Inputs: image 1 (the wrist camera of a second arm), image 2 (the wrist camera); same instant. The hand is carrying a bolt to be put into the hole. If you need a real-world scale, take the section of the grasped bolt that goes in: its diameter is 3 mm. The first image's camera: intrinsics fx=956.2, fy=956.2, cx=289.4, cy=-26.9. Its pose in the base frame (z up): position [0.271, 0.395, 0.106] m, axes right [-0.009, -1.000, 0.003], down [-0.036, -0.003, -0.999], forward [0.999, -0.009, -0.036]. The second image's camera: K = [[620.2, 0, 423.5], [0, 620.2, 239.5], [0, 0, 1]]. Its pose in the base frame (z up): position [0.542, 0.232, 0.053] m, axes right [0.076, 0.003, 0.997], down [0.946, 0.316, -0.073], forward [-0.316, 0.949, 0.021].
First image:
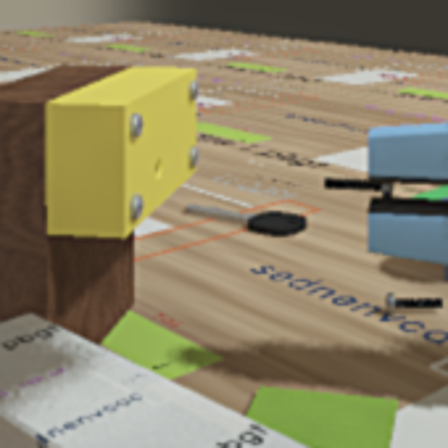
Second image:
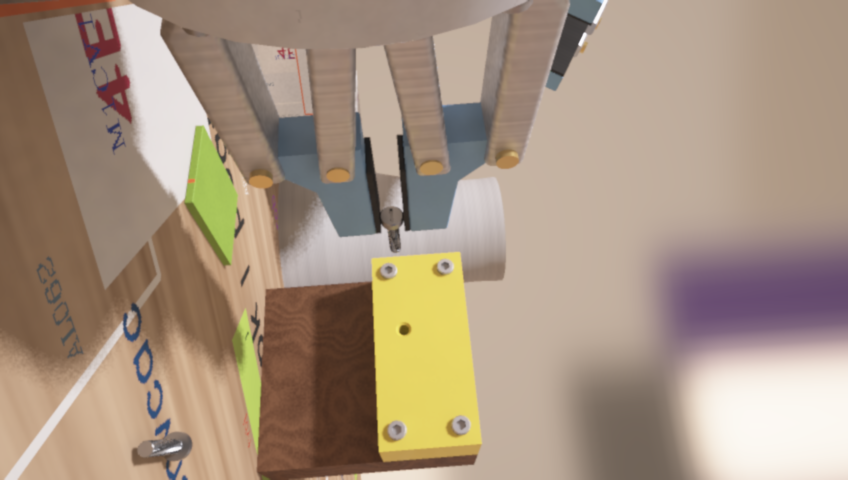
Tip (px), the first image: (324, 182)
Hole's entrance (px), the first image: (158, 169)
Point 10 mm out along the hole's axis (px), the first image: (197, 171)
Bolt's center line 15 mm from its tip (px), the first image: (388, 186)
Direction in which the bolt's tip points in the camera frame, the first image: [-0.98, -0.01, 0.19]
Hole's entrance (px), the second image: (403, 329)
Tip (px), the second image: (395, 248)
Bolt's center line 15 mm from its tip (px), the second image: (391, 217)
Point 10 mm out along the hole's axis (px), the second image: (402, 317)
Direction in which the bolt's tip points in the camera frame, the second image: [0.02, 0.50, 0.87]
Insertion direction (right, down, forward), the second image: [0.02, 0.47, 0.88]
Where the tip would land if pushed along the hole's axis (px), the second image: (403, 308)
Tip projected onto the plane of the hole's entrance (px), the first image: (150, 175)
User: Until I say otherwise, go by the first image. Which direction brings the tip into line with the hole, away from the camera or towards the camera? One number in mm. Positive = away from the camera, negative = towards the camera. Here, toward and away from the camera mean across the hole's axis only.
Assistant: 7
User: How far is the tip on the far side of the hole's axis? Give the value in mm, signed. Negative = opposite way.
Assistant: -7
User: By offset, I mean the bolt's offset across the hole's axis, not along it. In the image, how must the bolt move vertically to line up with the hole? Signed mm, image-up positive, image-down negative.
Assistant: +2 mm
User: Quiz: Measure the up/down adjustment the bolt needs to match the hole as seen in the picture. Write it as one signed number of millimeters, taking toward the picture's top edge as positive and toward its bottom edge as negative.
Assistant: +2 mm
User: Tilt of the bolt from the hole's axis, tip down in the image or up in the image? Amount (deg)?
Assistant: Up, 1°
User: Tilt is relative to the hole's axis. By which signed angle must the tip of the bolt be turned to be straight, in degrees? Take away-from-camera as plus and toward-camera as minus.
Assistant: -2°
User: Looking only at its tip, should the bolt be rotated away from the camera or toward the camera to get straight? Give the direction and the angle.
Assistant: Toward the camera, 2°
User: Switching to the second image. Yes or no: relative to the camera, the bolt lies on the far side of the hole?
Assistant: Yes
